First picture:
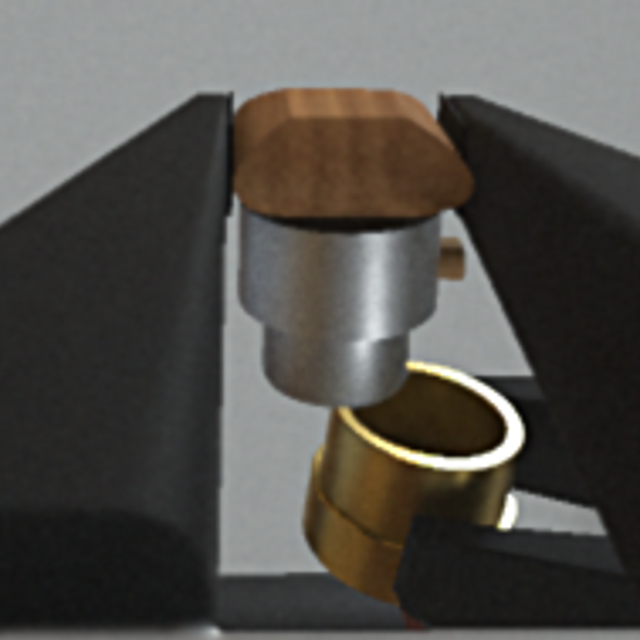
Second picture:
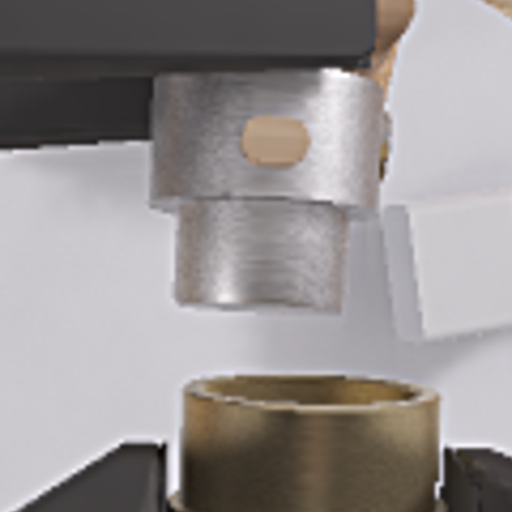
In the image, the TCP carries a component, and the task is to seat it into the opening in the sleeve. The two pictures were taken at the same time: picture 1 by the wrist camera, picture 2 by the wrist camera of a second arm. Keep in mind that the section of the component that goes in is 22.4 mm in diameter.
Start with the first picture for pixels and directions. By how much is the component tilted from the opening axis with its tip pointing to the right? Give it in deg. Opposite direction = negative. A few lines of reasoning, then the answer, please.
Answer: Tip at (334, 371)
30 mm back along its center line: (340, 185)
If it were straight, that would be at (366, 189)
The difference has a component of 25.7 px to the left
At about 6.86 px/mm, that's 25.7 / 6.86 = 3.7 mm
Its rear end leans asin(3.7 / 30) = 7° that way, so its tip points to the right
Answer: 7

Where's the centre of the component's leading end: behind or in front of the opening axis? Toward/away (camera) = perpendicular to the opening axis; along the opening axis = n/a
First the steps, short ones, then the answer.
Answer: The first picture: tip at (334, 371), opening at (427, 410)
The second picture: tip at (259, 308), opening at (311, 388)
Let g be the gap along the axis, d the offset away from the first picture's camera, and s the offset to the right in the first picture
s ≈ -15.3 mm
In the first picture it looks 2.2 mm out along the axis: 0.87 g + 0.49 d + 0.02 s = 2.2
In the second picture it looks -7.0 mm across the axis (right is positive): 0.99 d - 0.13 s = -7.0
Solving: g = 8.0 mm, d = -9.1 mm
Answer: In front

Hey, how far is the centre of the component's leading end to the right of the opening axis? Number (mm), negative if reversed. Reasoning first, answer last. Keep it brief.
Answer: Tip at (334, 371), opening at (427, 410)
Gap along the axis ≈ 8.0 mm
Pushed straight in, it lands at (326, 417)
Its miss has a component of 98.0 px to the left
Scale that way ≈ 6.41 px/mm
Offset = 98.0 / 6.41 = 15.3 mm
Answer: -15.3

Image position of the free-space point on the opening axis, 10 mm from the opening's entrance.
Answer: (438, 355)

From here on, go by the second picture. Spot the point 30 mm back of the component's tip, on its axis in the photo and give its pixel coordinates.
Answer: (269, 76)

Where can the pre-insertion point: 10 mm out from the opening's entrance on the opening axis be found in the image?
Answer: (313, 304)

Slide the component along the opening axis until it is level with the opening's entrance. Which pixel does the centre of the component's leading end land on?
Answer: (257, 370)

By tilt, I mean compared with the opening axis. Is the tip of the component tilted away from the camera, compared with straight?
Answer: No
